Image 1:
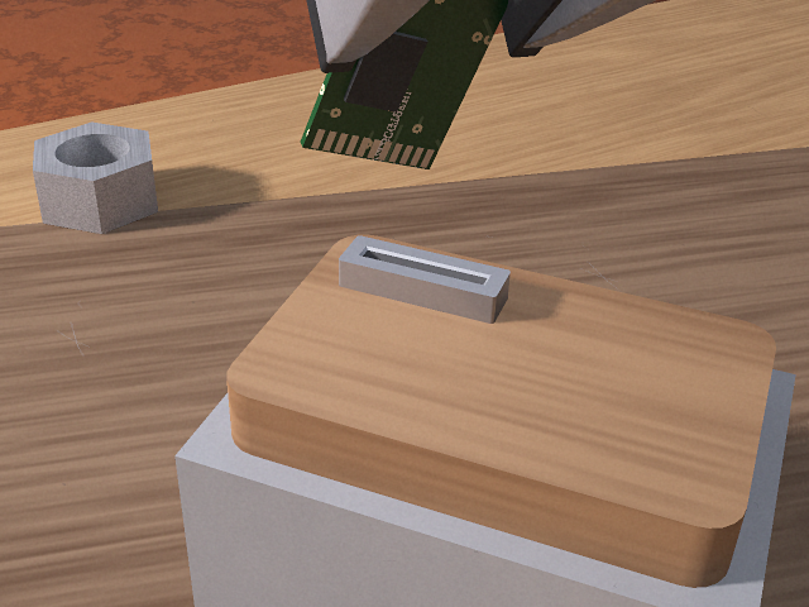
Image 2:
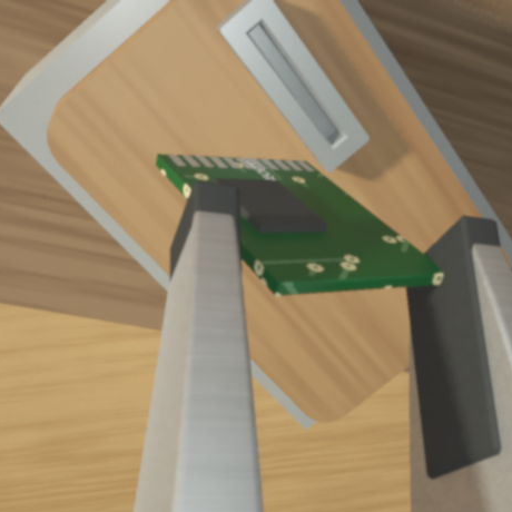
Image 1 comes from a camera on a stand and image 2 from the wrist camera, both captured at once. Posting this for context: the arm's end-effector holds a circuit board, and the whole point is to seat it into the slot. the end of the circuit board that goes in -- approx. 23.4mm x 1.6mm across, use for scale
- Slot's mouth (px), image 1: (424, 265)
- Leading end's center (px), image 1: (366, 157)
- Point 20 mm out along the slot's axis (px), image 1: (428, 171)
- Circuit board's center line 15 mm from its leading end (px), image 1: (400, 78)
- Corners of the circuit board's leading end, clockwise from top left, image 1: (299, 142), (426, 165), (429, 170), (302, 148)
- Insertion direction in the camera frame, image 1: [-0.03, 0.82, 0.57]
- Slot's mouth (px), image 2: (299, 87)
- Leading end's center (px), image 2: (234, 162)
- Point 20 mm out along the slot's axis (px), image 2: (328, 106)
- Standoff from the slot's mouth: 29.3 mm
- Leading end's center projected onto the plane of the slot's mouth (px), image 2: (209, 123)
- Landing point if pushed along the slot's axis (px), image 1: (365, 303)

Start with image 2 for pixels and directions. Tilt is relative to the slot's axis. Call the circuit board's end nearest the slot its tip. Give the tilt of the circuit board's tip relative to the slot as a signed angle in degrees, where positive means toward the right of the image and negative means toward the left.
-17.1°

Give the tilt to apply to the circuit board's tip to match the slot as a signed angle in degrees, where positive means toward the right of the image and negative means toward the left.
+17.1°

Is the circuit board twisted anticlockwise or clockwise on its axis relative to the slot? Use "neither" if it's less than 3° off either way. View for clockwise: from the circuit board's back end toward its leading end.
Anticlockwise

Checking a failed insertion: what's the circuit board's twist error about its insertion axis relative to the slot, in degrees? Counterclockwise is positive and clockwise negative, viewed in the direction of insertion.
41.2°

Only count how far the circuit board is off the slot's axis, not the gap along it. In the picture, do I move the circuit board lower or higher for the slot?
Move it higher in the picture.

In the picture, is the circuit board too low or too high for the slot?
It's too low in the picture.

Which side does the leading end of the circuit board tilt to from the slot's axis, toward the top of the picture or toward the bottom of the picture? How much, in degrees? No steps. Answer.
11.3° up

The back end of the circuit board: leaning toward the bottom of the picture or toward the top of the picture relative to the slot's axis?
Down
